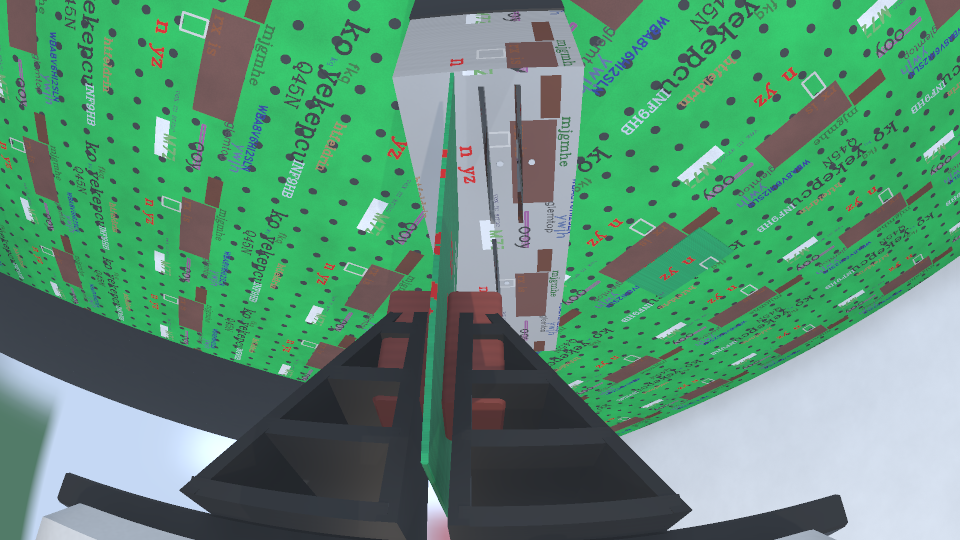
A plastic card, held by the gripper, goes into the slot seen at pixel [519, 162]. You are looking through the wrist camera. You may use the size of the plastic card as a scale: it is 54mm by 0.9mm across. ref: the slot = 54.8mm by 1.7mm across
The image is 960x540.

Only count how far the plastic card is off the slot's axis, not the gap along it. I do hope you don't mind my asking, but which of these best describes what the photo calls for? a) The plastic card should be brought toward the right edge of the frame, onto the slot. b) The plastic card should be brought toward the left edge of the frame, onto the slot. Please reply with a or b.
a
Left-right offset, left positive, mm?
18.4 mm
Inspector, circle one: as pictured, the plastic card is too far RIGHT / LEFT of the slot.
Left
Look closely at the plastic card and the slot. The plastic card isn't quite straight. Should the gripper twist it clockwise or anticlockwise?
anticlockwise
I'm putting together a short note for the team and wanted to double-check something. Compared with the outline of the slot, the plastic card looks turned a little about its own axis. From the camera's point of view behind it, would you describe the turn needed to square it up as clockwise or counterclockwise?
Counterclockwise
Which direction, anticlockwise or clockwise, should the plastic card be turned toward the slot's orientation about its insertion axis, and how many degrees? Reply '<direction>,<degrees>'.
anticlockwise,5
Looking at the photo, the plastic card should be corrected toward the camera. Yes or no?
No
